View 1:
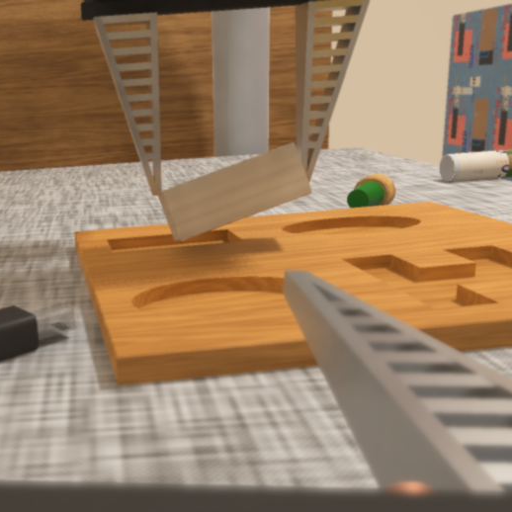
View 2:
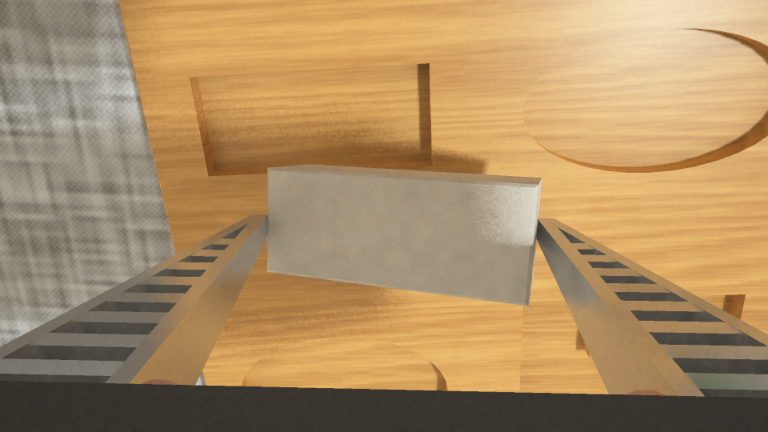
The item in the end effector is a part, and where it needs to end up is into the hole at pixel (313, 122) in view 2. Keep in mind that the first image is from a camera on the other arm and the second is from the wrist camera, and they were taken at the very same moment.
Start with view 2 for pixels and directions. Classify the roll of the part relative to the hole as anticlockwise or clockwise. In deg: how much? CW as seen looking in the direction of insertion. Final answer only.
clockwise, 3°
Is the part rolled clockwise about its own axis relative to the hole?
yes
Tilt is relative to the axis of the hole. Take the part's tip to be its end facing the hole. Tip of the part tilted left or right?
Right
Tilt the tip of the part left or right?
Left
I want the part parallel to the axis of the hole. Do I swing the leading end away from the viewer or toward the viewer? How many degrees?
toward, 10°
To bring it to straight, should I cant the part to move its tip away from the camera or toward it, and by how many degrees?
Tip toward the camera, 10°
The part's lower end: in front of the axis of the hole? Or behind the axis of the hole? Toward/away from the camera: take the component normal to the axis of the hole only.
behind
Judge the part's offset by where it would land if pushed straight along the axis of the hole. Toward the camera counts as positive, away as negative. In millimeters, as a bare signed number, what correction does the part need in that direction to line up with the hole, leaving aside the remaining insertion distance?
14
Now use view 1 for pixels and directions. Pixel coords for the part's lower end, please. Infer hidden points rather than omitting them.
(240,218)
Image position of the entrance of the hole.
(173,240)
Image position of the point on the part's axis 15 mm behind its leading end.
(228,184)
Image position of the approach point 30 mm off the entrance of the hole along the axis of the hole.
(170,174)
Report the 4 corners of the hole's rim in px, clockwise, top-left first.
(106,239), (227,229), (244,240), (113,252)
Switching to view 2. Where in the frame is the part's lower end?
(416,218)
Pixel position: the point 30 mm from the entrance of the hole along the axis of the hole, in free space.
(289,153)
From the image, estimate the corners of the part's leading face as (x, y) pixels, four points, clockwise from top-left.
(313,166), (539,180), (531,276), (311,251)
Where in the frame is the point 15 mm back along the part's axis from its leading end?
(398,227)
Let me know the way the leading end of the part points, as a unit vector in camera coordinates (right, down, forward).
[0.31, -0.13, 0.94]
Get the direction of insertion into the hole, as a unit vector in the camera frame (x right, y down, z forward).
[0.03, -0.37, 0.93]
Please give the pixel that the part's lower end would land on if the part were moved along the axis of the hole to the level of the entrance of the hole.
(415,201)
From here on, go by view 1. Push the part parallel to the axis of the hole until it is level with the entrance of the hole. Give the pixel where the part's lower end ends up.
(240,246)
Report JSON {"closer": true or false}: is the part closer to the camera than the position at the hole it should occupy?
{"closer": true}
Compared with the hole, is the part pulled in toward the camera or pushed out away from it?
Pulled in
